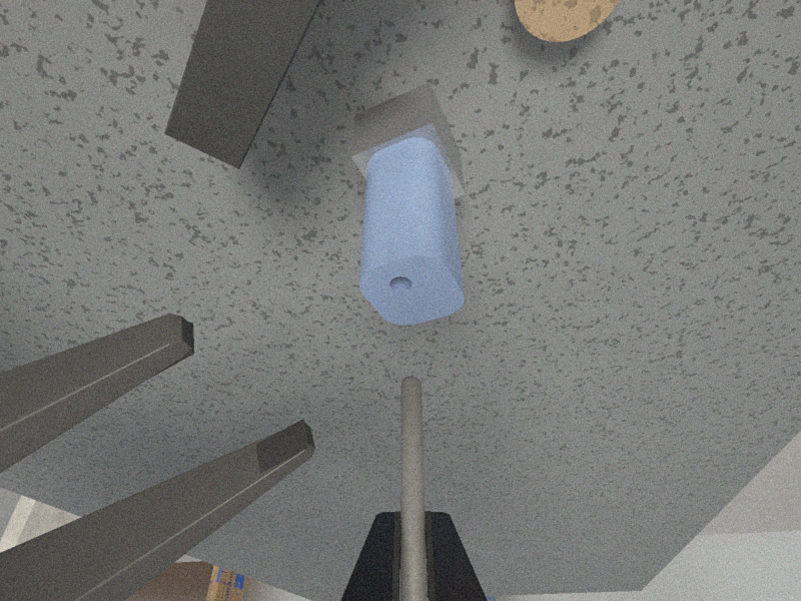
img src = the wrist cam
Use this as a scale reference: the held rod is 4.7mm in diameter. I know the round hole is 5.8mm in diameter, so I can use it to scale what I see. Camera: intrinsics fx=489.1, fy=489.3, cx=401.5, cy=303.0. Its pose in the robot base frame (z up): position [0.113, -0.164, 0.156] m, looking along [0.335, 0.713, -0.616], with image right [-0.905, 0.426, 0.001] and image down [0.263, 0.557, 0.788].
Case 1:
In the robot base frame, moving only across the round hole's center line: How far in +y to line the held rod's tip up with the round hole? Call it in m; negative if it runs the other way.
-0.002

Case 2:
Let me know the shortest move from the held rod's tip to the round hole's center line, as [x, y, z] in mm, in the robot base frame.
[1.8, -2.0, 0.0]

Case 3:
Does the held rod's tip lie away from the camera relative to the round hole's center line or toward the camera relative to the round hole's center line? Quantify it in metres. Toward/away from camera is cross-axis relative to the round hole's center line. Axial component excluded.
Away, 0.001 m

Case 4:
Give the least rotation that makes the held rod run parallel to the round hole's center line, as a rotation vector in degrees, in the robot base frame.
[0, 0, 0]

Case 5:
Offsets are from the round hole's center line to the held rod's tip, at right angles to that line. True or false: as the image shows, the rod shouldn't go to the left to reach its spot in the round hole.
False

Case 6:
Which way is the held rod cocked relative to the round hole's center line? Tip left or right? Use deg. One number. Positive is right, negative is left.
0

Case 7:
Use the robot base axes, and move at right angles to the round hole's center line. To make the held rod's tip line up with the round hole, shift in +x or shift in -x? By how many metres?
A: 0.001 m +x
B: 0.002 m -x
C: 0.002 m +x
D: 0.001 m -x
C

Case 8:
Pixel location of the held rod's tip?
(411, 377)

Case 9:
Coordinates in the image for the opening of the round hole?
(400, 284)

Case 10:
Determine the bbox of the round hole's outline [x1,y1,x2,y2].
[389, 276, 411, 291]

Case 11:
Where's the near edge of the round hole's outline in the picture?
(400, 276)

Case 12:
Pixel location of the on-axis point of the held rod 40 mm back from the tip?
(413, 575)

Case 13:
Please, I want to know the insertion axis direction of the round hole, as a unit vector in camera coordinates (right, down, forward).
[0.00, -0.79, 0.62]

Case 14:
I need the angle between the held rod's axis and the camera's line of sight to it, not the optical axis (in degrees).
61°

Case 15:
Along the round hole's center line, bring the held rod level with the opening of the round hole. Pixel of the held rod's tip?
(410, 286)

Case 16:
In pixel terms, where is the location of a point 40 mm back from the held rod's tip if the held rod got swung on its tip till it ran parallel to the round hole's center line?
(414, 575)
